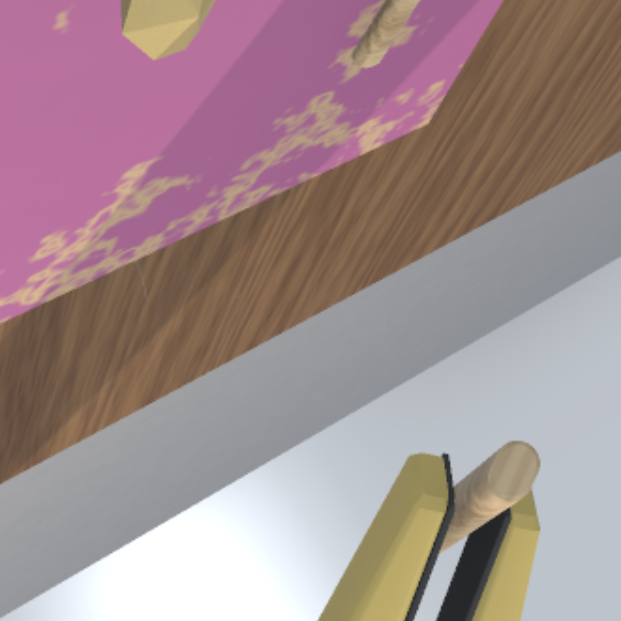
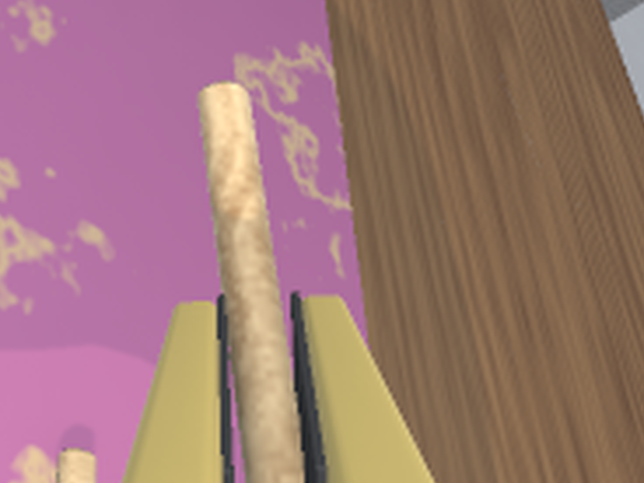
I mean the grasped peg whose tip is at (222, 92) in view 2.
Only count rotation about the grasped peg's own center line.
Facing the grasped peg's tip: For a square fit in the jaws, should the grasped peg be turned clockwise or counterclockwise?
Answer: Counterclockwise
